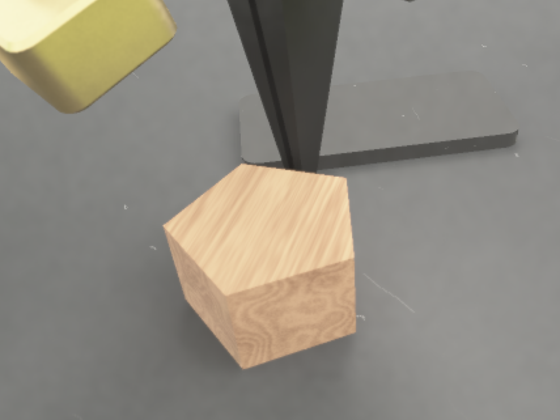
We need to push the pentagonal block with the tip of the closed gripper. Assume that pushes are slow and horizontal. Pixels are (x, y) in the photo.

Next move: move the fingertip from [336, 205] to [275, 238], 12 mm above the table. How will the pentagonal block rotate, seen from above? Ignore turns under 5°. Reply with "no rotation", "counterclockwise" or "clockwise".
counterclockwise
